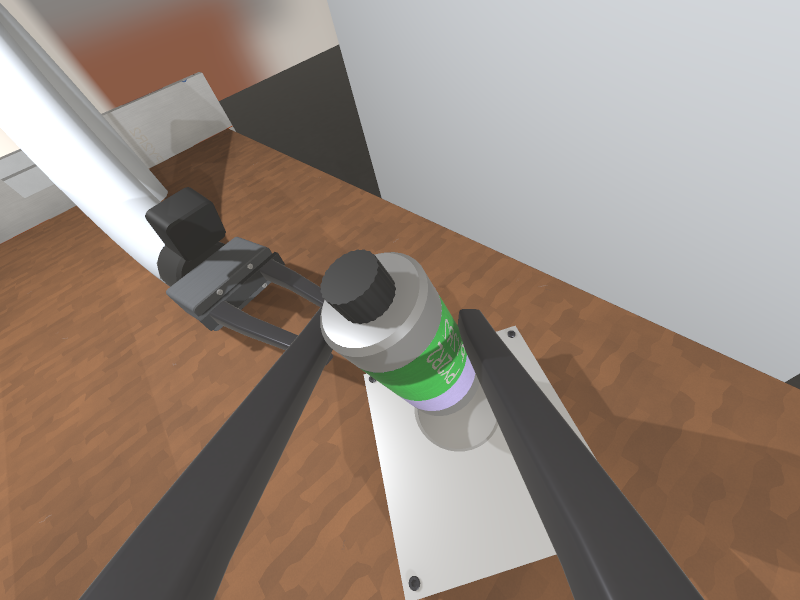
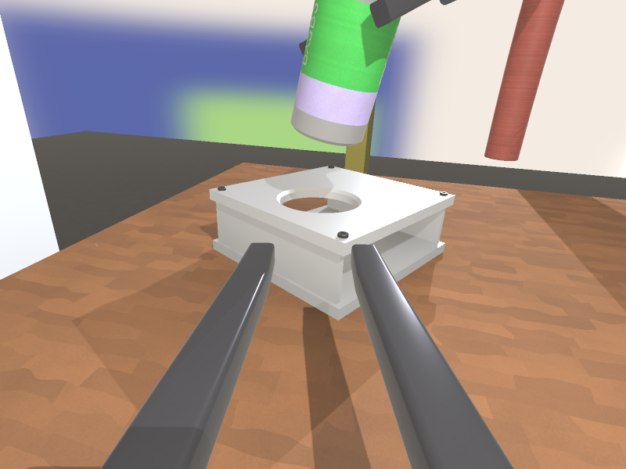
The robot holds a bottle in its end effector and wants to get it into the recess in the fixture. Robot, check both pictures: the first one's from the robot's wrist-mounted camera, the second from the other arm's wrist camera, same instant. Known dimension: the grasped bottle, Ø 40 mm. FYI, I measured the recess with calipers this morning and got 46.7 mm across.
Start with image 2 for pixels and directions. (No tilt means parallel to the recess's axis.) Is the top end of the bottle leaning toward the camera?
Yes
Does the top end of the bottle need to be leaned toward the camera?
No
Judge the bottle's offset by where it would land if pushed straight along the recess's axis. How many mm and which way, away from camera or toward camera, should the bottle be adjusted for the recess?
4.6 mm away from the camera.
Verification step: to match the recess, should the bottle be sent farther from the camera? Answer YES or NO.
YES
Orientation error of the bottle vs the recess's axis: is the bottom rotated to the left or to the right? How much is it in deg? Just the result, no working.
11 degrees left
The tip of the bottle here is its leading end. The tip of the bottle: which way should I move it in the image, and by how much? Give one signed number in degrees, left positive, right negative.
-11°
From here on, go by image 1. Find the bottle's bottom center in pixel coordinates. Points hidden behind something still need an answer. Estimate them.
(441, 376)
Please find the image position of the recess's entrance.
(456, 405)
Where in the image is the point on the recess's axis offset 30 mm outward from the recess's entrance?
(452, 384)
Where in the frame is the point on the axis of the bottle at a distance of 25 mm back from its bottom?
(423, 357)
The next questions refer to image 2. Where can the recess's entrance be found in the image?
(319, 198)
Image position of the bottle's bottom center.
(326, 133)
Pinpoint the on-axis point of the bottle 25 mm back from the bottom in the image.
(338, 85)
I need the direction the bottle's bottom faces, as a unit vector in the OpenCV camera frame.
[-0.23, 0.83, 0.51]
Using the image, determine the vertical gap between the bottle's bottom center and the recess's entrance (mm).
38.6
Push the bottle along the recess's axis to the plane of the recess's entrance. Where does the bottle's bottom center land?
(322, 201)
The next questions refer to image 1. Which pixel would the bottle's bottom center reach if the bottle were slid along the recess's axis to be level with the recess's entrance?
(447, 404)
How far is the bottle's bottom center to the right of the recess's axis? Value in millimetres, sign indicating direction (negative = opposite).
-4.7
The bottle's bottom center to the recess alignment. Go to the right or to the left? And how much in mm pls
4.7 mm right
